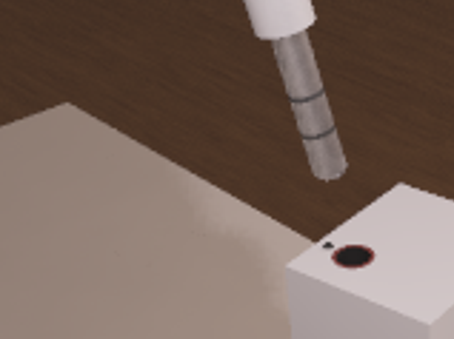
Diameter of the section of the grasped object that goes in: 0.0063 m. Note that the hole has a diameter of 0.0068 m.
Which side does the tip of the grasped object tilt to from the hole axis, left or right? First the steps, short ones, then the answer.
Tip at (331, 173)
30 mm back along its center line: (285, 25)
If it were straight, that would be at (321, 22)
The difference has a component of 36.8 px left
At about 5.87 px/mm, that's 36.8 / 5.87 = 6.3 mm
Its back end leans asin(6.3 / 30) = 12° that way, so its tip points right
Answer: right
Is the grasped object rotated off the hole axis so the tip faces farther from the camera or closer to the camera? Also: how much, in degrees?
closer, 2°
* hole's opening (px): (353, 256)
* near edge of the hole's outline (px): (354, 266)
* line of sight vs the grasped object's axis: 63°
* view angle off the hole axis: 56°
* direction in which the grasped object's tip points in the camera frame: [0.21, 0.83, 0.51]
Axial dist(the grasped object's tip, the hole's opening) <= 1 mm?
no
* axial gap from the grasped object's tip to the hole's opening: 18.3 mm
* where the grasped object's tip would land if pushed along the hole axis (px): (336, 255)
